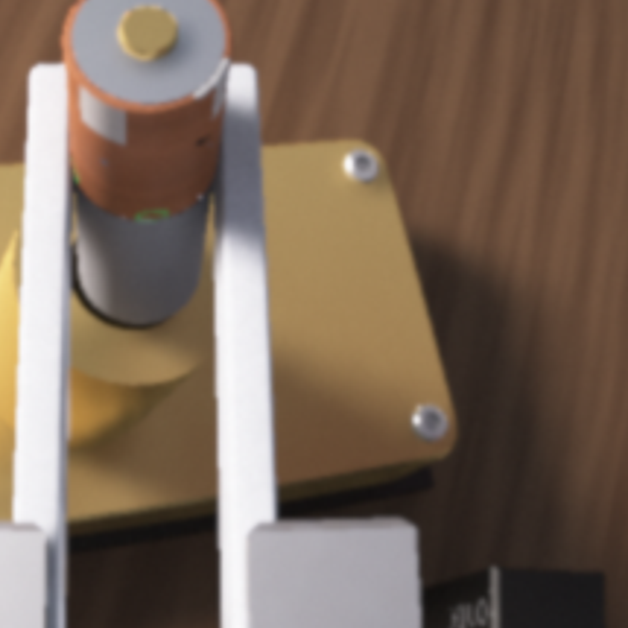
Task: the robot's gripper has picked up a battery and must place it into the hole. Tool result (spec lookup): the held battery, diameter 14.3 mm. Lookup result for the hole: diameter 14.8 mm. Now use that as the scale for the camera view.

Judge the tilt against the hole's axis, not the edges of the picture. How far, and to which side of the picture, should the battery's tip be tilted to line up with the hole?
13.9° to the left
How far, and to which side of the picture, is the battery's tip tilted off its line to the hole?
13.9° to the right
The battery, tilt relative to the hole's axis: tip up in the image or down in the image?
Down
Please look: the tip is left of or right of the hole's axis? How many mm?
Right, 0.9 mm
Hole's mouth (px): (128, 271)
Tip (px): (139, 268)
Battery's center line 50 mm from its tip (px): (148, 36)
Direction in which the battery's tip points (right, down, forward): [0.01, 0.48, 0.88]
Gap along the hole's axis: 1.7 mm
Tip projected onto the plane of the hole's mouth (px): (136, 273)
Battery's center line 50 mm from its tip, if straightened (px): (290, 59)
